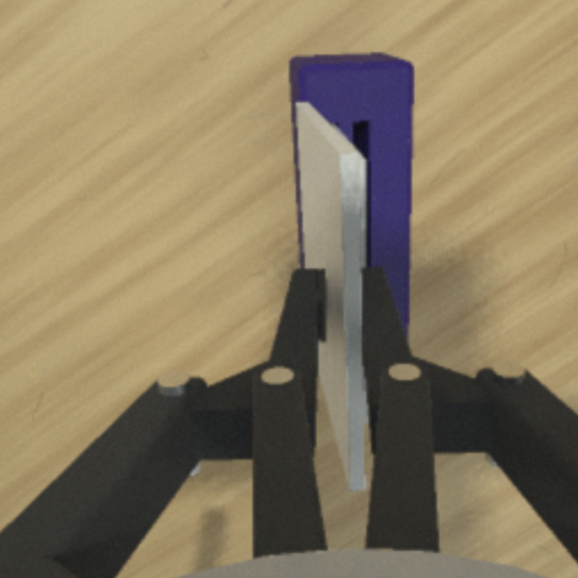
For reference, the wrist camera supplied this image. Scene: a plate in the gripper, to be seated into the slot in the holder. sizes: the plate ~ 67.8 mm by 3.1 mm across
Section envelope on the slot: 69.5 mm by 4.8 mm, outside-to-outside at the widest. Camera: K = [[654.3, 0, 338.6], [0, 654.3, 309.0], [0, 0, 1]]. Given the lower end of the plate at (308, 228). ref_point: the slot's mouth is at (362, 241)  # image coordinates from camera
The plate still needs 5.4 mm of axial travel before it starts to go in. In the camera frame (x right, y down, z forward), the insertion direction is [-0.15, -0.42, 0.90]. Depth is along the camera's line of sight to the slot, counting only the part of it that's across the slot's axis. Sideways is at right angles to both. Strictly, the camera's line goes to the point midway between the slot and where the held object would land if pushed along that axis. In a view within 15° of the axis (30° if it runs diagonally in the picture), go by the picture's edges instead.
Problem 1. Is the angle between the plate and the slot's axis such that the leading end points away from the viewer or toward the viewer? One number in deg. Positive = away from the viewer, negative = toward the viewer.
1
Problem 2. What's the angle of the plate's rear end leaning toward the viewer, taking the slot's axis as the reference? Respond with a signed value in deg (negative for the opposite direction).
1
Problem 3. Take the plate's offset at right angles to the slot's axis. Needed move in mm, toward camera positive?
-13 mm
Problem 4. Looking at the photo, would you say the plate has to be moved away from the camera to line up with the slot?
Yes
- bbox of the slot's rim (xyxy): [352, 120, 371, 346]
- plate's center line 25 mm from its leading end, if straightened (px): (319, 259)
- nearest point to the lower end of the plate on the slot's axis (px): (366, 247)
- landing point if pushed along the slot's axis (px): (306, 222)
